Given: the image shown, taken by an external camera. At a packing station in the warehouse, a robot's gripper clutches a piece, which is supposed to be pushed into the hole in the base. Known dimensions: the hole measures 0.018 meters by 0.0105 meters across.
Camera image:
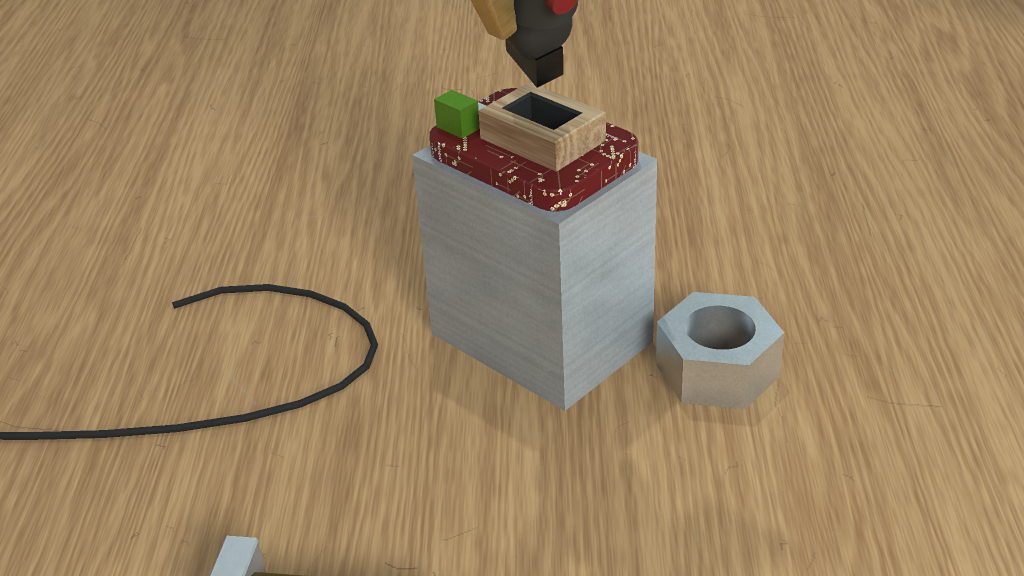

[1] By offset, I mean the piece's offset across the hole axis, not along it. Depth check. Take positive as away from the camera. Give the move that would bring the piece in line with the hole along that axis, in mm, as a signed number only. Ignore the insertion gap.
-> -2
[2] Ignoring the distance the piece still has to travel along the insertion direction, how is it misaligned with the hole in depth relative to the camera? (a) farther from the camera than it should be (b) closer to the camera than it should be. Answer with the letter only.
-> a
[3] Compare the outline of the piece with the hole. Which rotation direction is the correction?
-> Counterclockwise
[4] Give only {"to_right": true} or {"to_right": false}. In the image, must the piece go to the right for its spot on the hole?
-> {"to_right": true}
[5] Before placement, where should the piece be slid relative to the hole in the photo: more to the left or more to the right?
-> It should be slid more to the right.
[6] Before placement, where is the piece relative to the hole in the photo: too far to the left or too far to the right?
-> It's too far to the left.
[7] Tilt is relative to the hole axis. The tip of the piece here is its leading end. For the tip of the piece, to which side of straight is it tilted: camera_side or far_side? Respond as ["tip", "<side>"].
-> ["tip", "far_side"]
